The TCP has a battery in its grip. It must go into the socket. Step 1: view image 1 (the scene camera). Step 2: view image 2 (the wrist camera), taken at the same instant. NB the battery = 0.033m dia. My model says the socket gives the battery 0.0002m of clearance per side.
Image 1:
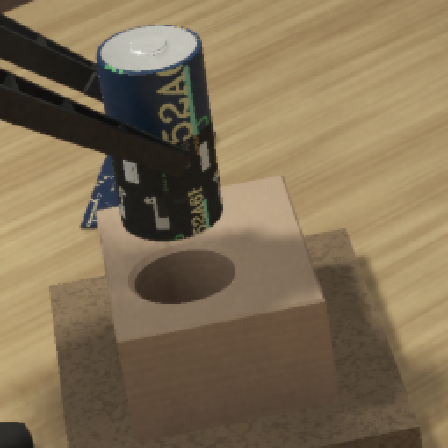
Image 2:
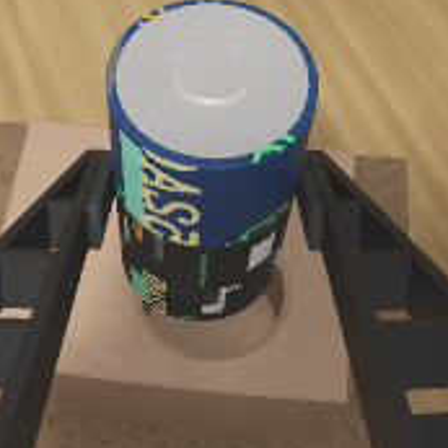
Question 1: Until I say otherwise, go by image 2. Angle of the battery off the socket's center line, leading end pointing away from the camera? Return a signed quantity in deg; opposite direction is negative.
-1
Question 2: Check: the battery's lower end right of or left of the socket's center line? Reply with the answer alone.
left
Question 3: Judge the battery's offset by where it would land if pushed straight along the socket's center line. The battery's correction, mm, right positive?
3.0 mm
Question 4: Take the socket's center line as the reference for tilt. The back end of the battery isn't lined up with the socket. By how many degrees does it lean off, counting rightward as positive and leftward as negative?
+2°
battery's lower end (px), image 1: (172, 214)
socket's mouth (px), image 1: (184, 272)
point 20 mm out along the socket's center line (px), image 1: (174, 220)
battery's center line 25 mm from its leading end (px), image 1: (163, 147)
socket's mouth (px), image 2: (212, 286)
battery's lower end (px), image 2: (199, 250)
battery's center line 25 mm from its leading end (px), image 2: (204, 192)
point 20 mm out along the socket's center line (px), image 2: (213, 251)
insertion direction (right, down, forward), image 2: [0.02, 0.65, 0.76]
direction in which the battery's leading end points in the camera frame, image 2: [-0.02, 0.67, 0.74]
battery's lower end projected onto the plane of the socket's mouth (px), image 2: (199, 286)
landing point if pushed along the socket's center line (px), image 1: (182, 268)
